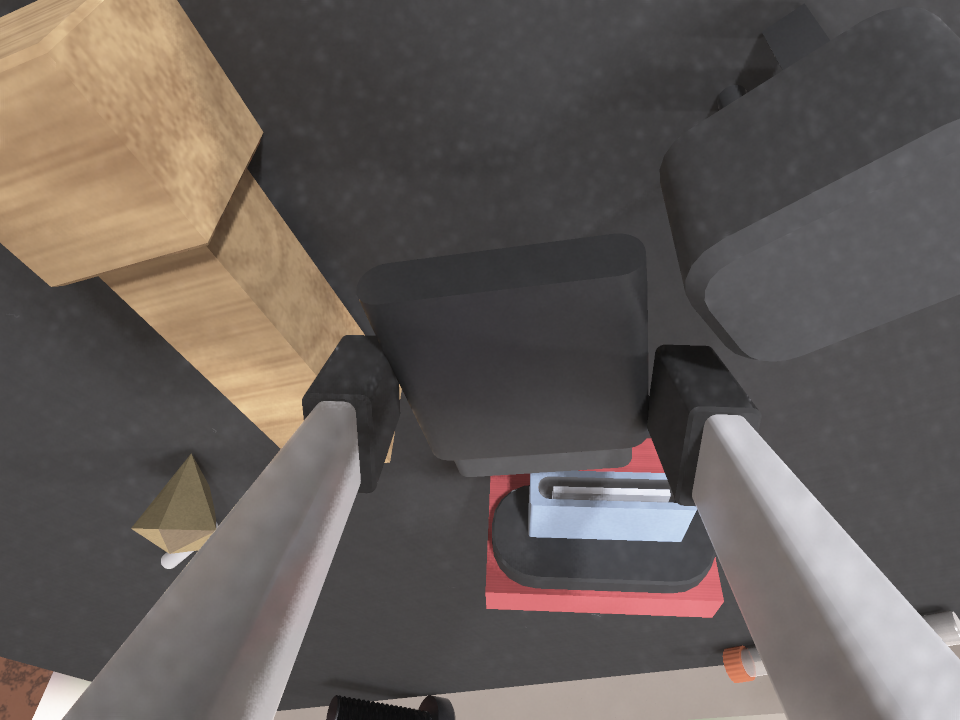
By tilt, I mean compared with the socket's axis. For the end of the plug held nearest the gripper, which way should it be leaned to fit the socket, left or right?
right

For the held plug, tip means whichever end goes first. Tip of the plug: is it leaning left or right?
Right.

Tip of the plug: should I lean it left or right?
Left.

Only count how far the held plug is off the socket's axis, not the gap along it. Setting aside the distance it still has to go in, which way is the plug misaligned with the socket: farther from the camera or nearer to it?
Nearer

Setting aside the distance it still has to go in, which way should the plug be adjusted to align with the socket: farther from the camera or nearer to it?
Farther

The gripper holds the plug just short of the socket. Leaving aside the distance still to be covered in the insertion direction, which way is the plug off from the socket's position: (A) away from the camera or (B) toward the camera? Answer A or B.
B

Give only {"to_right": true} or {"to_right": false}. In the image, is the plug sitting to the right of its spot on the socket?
{"to_right": false}

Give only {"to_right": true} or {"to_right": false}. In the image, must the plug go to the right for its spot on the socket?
{"to_right": true}

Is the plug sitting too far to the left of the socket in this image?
Yes
